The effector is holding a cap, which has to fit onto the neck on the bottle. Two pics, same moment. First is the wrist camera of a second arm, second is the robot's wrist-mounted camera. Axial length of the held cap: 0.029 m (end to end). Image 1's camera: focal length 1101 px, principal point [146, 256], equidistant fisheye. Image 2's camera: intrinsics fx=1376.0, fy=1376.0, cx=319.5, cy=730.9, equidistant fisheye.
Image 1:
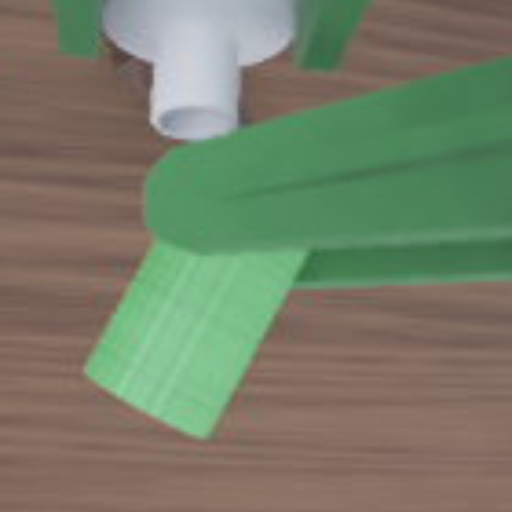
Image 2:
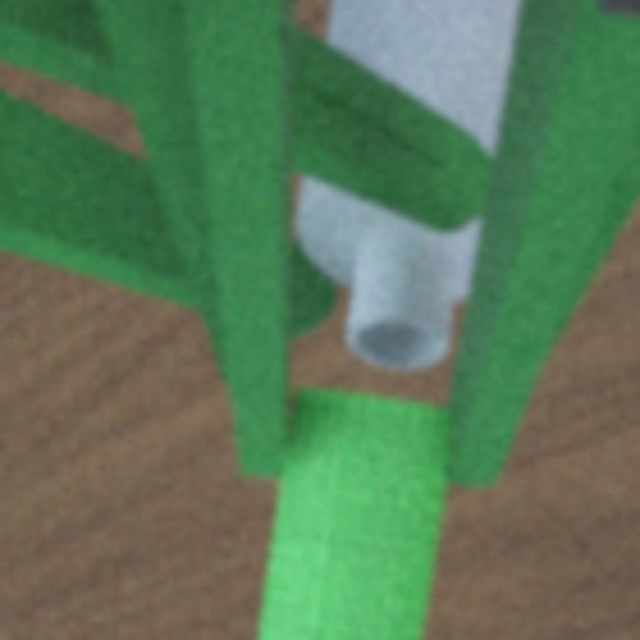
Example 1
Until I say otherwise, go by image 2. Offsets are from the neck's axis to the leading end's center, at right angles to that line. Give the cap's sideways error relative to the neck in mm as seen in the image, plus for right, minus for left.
-2 mm

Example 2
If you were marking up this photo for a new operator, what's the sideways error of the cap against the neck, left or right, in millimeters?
Left, 2 mm

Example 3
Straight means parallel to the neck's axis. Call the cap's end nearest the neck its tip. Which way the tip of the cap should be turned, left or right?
It should be turned to the left.

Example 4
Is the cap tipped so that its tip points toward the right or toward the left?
Its tip points toward the right.

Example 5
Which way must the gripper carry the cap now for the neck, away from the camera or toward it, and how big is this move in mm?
Away from the camera, 10 mm.

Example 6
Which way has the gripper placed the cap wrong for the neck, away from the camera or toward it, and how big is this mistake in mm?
Toward the camera, 10 mm.

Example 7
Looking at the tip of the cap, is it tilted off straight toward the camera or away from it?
Toward

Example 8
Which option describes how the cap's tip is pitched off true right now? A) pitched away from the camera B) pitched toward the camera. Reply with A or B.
B
